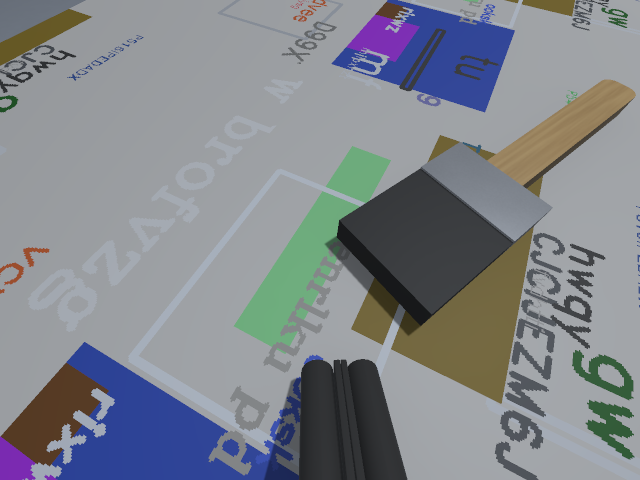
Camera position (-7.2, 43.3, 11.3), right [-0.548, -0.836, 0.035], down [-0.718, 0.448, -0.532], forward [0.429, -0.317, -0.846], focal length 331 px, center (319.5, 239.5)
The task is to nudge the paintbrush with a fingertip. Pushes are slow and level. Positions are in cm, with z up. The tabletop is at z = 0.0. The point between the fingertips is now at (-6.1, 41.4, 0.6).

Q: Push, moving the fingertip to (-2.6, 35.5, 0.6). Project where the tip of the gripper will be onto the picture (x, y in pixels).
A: (408, 213)

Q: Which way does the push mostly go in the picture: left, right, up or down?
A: up

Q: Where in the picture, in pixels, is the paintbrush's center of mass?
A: (497, 182)

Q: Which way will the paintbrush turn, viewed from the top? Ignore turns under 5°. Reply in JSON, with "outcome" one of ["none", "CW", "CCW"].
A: {"outcome": "CW"}
